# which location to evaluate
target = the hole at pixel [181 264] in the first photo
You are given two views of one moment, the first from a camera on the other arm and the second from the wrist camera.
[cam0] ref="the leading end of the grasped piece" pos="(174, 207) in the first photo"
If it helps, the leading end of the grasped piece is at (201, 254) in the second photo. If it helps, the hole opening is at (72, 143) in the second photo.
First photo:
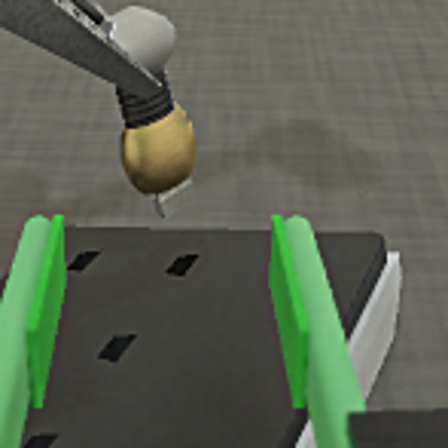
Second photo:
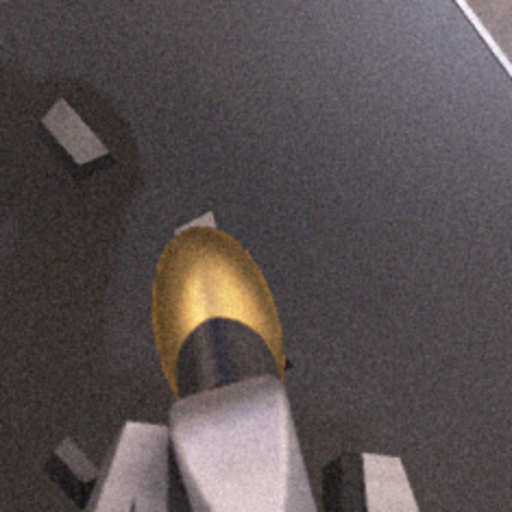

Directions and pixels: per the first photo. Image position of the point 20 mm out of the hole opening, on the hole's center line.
(166, 197)
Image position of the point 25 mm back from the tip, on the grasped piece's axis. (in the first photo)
(150, 115)
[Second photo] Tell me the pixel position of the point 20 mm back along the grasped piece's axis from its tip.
(221, 350)
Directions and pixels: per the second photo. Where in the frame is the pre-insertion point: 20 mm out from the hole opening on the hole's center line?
(62, 201)
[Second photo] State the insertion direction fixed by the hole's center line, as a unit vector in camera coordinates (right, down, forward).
[-0.09, -0.24, 0.97]
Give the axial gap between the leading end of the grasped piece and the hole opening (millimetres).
24.5
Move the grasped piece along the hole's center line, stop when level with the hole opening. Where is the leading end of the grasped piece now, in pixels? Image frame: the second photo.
(193, 176)
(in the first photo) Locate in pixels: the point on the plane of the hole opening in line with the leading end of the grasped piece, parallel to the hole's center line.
(193, 293)
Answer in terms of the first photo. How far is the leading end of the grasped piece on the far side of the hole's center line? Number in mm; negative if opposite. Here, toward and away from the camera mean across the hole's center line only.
-16.7
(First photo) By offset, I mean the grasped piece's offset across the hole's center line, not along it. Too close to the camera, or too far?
Too close.
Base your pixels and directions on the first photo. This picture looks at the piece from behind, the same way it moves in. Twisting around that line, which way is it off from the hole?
Clockwise.
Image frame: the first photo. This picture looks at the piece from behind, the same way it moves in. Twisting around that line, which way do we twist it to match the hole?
Counterclockwise.
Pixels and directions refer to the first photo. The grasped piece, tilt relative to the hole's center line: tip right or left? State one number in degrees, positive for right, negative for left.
2.0
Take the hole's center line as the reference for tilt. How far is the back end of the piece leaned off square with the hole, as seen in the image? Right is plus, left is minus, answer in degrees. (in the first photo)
-2.0°
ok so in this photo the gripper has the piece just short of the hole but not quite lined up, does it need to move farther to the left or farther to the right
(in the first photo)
farther to the left
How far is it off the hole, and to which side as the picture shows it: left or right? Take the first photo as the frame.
1.4 mm to the right
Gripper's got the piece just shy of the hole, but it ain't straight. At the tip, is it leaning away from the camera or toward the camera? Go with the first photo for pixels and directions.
Away
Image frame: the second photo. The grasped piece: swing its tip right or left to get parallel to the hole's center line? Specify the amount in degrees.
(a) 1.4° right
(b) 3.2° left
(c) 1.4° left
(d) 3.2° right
d
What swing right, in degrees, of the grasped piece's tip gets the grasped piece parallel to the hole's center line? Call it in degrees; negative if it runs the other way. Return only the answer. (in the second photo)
3.2
